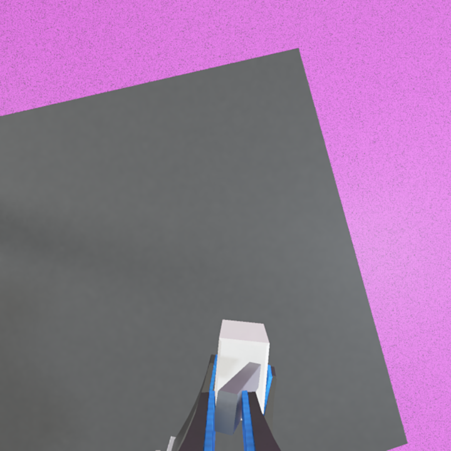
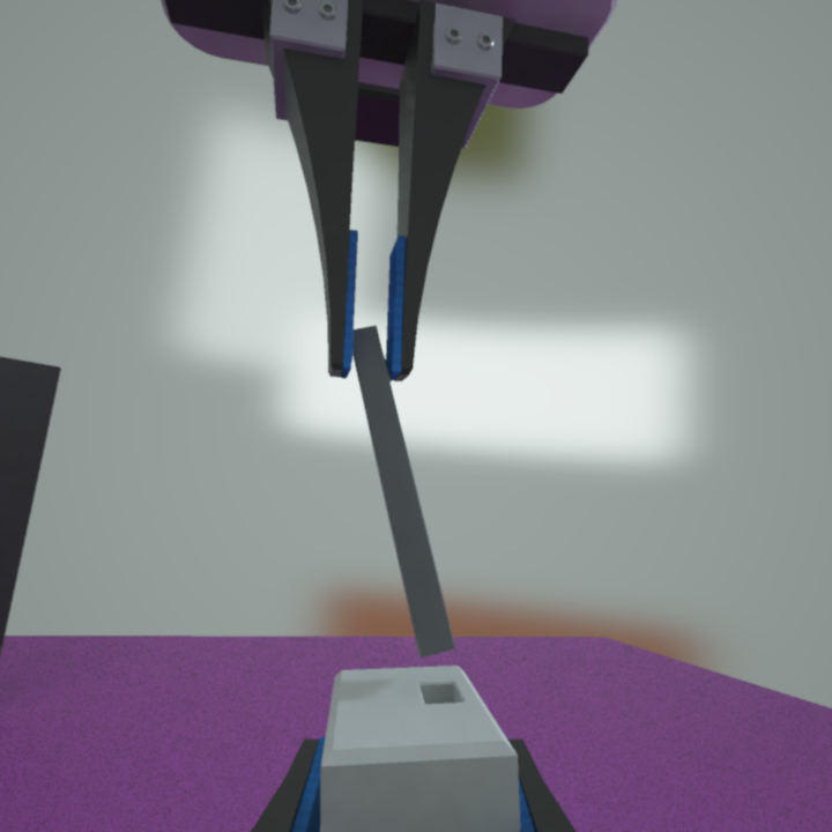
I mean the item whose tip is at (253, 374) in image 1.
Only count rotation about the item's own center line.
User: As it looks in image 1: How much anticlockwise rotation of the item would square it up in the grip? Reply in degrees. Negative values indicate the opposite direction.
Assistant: 10
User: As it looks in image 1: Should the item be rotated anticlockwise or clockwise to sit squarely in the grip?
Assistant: anticlockwise
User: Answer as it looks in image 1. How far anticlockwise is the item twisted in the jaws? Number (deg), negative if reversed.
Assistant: -10
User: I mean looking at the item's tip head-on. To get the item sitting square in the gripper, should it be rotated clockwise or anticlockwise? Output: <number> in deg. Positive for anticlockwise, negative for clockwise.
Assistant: -10
